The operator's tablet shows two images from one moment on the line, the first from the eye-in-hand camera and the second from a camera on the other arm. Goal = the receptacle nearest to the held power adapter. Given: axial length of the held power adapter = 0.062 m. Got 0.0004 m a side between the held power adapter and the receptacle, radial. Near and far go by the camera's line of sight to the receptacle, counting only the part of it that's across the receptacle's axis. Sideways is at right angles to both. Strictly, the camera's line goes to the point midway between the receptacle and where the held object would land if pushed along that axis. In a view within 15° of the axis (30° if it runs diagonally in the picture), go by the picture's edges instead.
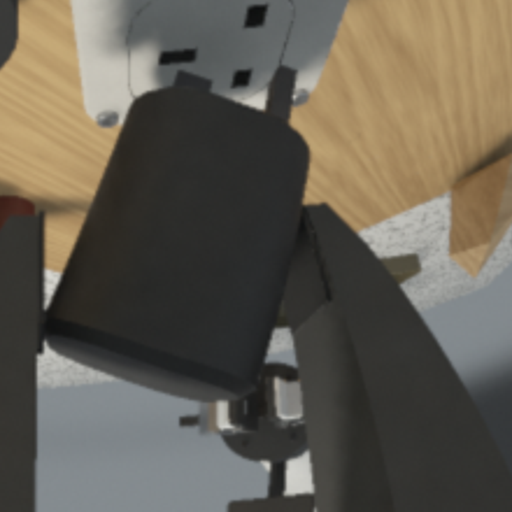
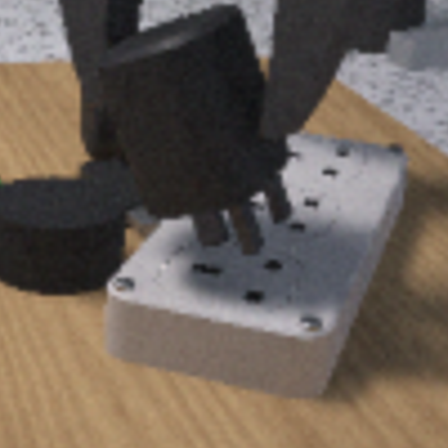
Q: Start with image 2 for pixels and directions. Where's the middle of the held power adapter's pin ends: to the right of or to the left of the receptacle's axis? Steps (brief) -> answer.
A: Tip at x=240, y=240, receptacle at x=231, y=274
Gap along the axis ≈ 10.7 mm
Pushed straight in, it lands at x=236, y=274
Its miss has a component of 5.3 px right
Scale that way ≈ 3.55 px/mm
Offset = 5.3 / 3.55 = 1.5 mm
Answer: right
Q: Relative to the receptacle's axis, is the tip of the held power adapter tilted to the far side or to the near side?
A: near side
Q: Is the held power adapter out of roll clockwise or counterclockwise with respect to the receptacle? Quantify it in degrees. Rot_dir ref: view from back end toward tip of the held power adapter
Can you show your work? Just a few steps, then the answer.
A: Across its tip, its midline runs from x=204, y=246 to x=276, y=233
Matched to the receptacle, that would run from x=202, y=248 to x=278, y=231
So it's rolled about 8° clockwise
Answer: clockwise, 8°
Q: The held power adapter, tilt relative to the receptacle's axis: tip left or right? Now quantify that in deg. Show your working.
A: Tip at x=240, y=240
50 mm back along its center line: x=180, y=72
If it were straight, that would be at x=257, y=66
The difference has a component of 76.4 px left
At about 3.77 px/mm, that's 76.4 / 3.77 = 20.3 mm
Its back end leans asin(20.3 / 50) = 24° that way, so its tip points right
Answer: right, 24°
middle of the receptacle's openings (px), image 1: x=209, y=53
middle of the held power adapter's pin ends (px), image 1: x=226, y=89
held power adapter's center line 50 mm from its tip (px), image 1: x=159, y=311
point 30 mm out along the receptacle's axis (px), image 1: x=239, y=169
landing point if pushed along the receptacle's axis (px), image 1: x=215, y=51
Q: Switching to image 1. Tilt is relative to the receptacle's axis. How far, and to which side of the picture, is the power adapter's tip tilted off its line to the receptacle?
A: 24° to the right
